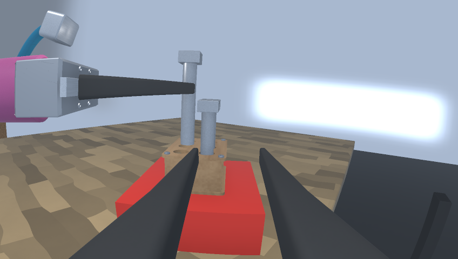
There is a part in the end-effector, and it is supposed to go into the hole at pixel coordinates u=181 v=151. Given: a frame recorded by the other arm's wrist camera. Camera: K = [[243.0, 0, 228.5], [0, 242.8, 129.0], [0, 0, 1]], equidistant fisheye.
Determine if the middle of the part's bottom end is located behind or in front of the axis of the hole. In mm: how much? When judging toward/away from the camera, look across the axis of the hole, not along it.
Unclear from this view: probably between 25.0 mm in front and 7.0 mm in front. A closer look or another angle would help.
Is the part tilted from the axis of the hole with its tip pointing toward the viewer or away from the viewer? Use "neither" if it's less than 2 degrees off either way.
neither
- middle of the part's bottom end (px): (187, 143)
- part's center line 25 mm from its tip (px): (187, 120)
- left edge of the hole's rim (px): (173, 151)
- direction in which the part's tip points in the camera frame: [-0.05, 0.99, 0.15]
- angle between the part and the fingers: 90.0 degrees
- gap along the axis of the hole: 11.1 mm
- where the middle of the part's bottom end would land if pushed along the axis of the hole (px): (187, 153)
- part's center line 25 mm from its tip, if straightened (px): (187, 120)
